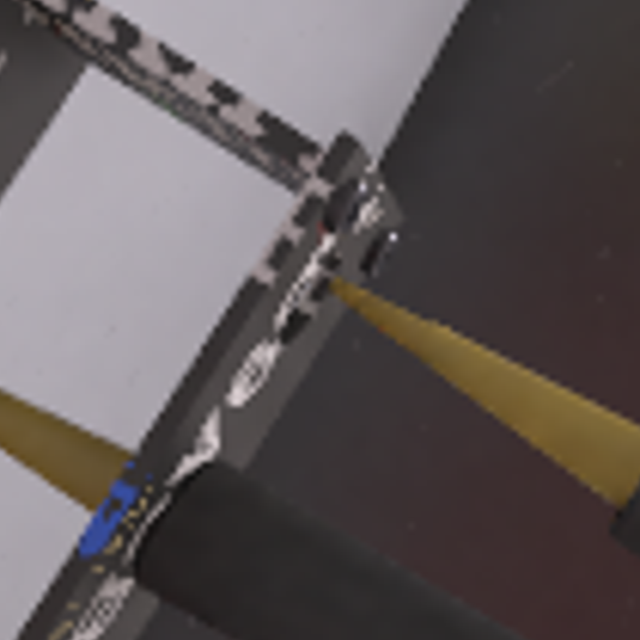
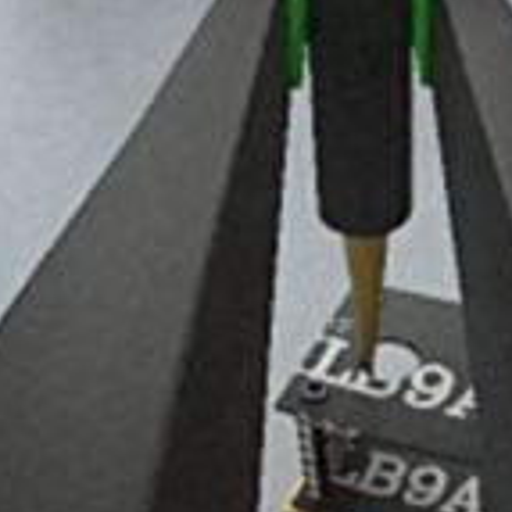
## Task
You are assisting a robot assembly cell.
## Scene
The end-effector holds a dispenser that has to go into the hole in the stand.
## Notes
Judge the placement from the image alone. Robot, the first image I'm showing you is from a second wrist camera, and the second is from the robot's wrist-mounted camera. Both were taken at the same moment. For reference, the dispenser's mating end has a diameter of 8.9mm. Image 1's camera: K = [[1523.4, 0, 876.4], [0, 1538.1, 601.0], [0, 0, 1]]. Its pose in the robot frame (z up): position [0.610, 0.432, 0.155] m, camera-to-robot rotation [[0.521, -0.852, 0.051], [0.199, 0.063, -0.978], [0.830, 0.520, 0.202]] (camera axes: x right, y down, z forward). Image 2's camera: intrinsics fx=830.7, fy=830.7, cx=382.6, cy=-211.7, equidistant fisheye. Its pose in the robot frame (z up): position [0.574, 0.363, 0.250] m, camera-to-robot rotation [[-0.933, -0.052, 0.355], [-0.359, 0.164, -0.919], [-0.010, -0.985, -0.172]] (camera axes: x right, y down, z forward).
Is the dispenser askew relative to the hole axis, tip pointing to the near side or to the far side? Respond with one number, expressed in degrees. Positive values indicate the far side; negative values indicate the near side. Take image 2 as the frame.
-0.9
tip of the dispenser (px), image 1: (333, 283)
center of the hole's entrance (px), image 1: (310, 299)
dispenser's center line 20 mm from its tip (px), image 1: (502, 388)
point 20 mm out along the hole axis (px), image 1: (476, 403)
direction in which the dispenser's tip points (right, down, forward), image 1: [-0.83, -0.51, -0.22]
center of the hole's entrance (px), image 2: (388, 358)
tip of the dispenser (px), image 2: (369, 359)
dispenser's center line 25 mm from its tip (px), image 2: (366, 267)
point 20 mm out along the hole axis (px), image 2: (387, 288)
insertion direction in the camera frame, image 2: [0.01, 0.99, 0.17]
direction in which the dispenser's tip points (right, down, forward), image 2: [0.01, 0.99, 0.16]
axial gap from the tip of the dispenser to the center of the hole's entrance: 1.6 mm
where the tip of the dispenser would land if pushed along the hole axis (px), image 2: (369, 364)
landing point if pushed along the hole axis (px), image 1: (319, 274)
